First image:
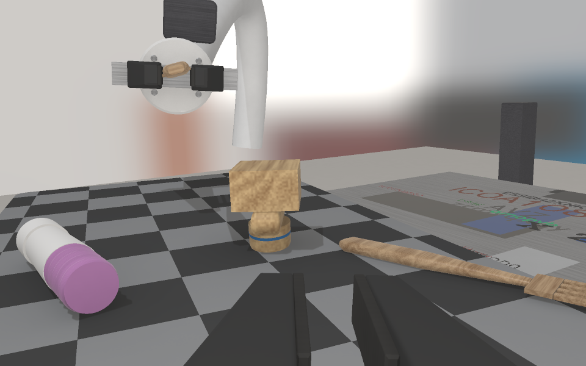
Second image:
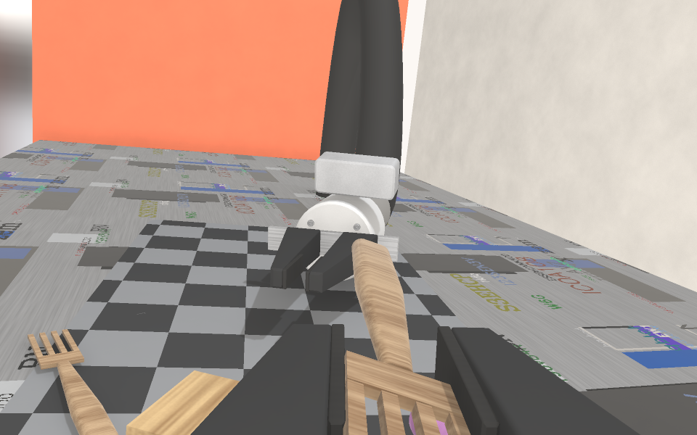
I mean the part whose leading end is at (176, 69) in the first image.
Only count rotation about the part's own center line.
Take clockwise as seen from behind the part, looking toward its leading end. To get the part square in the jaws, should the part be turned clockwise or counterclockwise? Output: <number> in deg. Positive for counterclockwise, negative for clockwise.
18
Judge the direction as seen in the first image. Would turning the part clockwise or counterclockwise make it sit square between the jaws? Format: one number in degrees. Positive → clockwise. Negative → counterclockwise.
18
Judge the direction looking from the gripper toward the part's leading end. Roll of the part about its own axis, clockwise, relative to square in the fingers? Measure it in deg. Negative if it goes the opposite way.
18
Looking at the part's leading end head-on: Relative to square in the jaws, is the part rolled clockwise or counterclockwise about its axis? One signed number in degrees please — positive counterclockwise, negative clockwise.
18
